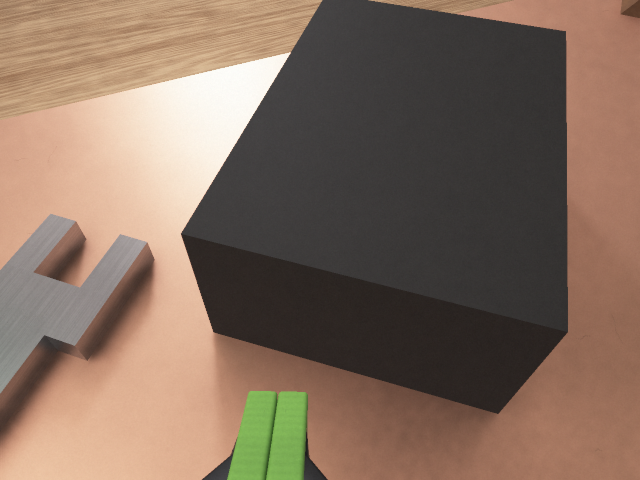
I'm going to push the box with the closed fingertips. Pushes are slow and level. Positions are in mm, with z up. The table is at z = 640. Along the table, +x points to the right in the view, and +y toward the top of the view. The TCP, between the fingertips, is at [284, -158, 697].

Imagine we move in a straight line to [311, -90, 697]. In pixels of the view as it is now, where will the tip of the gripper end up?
[365, 221]

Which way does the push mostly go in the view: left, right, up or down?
up

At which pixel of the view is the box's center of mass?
[399, 173]

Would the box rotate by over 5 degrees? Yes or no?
No

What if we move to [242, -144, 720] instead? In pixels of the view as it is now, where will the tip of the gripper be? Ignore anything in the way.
[100, 328]

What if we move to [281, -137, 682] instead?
[274, 367]

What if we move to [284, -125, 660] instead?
[288, 360]

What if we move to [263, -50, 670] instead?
[245, 189]

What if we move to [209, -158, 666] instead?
[39, 452]

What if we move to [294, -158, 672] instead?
[315, 448]
